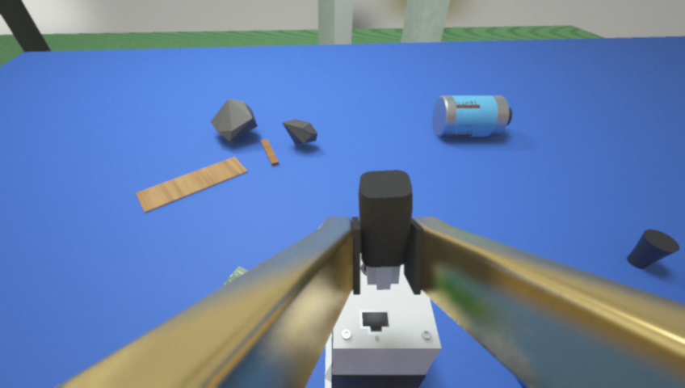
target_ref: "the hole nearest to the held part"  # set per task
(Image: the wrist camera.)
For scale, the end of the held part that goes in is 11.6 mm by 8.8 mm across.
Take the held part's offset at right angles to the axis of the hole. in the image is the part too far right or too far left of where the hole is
too far left
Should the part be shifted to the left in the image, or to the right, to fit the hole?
It should be shifted to the right.
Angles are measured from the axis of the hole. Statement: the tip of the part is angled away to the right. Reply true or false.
true
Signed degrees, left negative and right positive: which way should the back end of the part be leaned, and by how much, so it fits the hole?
+6°
